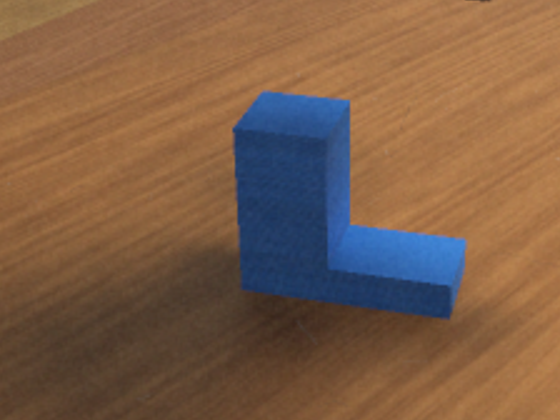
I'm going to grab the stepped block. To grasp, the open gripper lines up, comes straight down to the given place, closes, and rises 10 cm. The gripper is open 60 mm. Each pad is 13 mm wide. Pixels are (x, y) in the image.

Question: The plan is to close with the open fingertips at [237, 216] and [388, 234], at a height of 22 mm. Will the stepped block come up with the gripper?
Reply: Yes.
